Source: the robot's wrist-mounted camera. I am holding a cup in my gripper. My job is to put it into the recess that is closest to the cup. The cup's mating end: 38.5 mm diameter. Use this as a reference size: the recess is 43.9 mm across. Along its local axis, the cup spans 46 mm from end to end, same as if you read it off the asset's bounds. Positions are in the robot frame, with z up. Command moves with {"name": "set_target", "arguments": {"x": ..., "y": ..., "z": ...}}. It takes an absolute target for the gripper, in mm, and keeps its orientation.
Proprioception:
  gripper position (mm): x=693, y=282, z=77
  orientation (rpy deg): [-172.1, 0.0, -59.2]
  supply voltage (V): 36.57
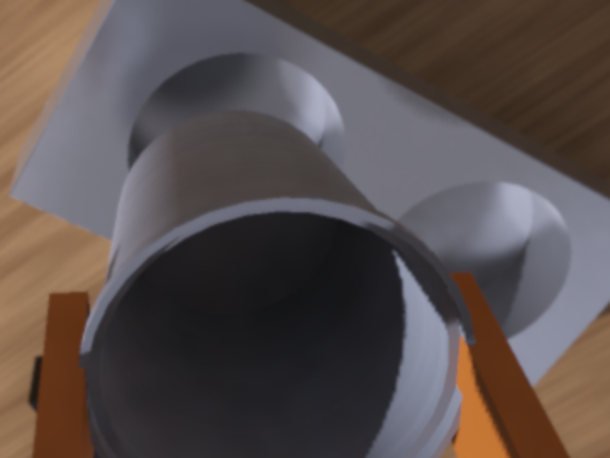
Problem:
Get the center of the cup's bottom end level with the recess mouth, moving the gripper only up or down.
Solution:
{"name": "set_target", "arguments": {"x": 693, "y": 282, "z": 52}}
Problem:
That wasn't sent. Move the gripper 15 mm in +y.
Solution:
{"name": "set_target", "arguments": {"x": 693, "y": 297, "z": 77}}
